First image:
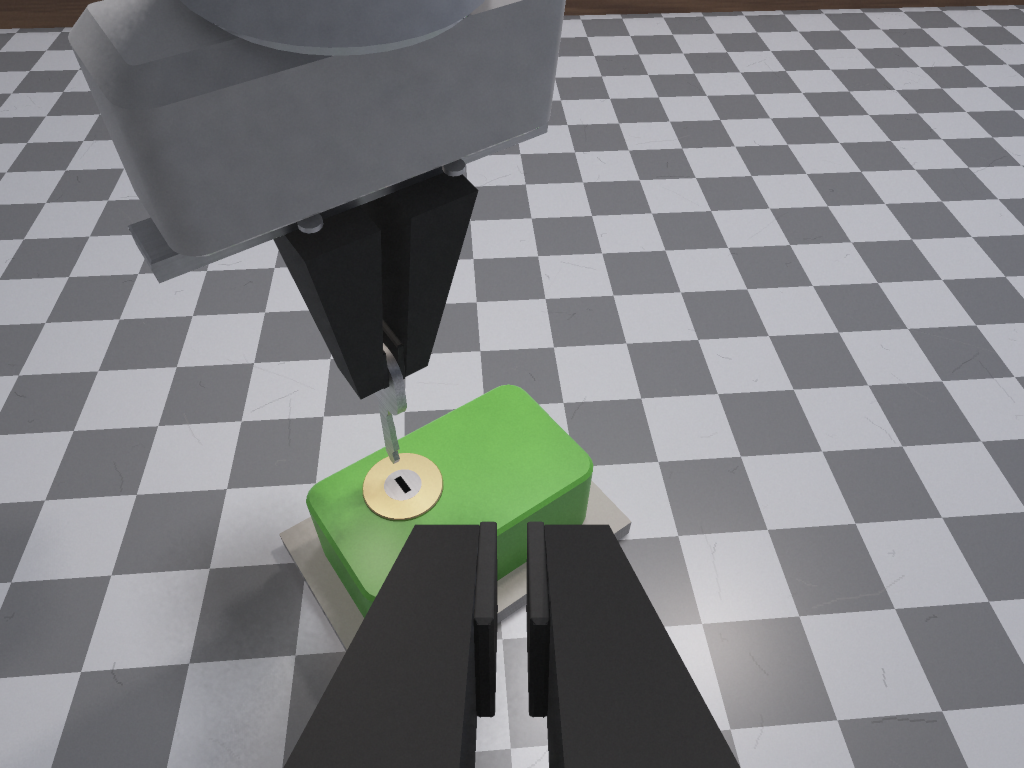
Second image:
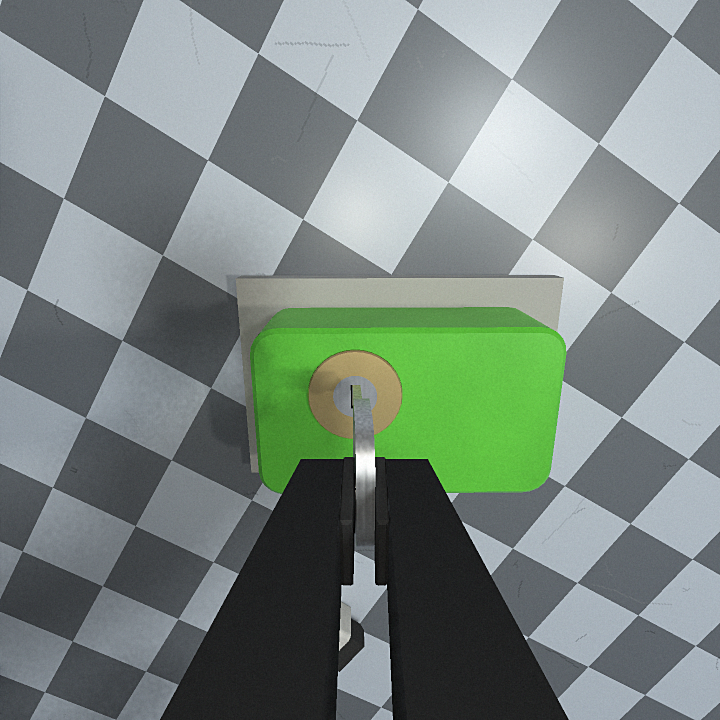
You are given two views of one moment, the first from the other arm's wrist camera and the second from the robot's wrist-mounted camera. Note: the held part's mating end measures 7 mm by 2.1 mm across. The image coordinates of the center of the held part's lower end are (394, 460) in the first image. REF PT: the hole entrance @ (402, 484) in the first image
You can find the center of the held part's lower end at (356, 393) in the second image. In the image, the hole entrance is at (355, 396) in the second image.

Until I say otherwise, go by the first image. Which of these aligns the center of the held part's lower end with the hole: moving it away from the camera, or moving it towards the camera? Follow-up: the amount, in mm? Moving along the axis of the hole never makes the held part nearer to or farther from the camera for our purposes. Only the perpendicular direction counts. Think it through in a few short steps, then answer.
The first image: leading end at (394, 460), hole at (402, 484)
The second image: leading end at (356, 393), hole at (355, 396)
Let g be the gap along the axis, d the offset away from the first image's camera, and s the offset to the right in the first image
s ≈ -1.3 mm
In the first image it looks 8.4 mm out along the axis: 0.58 g + 0.82 d = 8.4
In the second image it looks -0.8 mm out along the axis: 0.36 g - 0.87 d + 0.34 s = -0.8
Solving: g = 8.8 mm, d = 4.0 mm
Final answer: 4.0 mm towards
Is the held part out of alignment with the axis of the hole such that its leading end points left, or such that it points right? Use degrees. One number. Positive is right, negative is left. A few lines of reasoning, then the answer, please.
Leading end at (394, 460)
30 mm back along its center line: (385, 400)
If it were straight, that would be at (384, 403)
The difference has a component of 1.5 px right
At about 3.26 px/mm, that's 1.5 / 3.26 = 0.5 mm
Its rear end leans asin(0.5 / 30) = 1° that way, so its leading end points left
Final answer: -1
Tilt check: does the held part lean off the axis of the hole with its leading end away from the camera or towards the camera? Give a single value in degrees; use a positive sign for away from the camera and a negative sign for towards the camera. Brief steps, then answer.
If it were straight, the held part would be seen about 37° from end-on
It's seen about 39° from end-on
Its rear end leans 39 - 37 = 2° away from the camera, so its leading end points towards the camera
Final answer: -2
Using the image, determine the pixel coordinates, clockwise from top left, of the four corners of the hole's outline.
(394, 479), (400, 475), (411, 490), (405, 493)
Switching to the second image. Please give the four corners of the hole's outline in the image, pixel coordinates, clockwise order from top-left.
(350, 384), (359, 384), (359, 408), (350, 408)
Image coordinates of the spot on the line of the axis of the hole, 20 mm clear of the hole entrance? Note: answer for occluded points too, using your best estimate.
(355, 425)
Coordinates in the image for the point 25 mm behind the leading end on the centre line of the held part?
(359, 430)
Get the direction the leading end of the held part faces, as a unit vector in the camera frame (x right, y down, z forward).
[-0.04, -0.28, 0.96]
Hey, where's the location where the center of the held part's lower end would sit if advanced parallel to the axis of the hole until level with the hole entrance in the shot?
(356, 382)
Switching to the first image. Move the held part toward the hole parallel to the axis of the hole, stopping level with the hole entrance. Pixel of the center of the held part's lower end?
(397, 475)
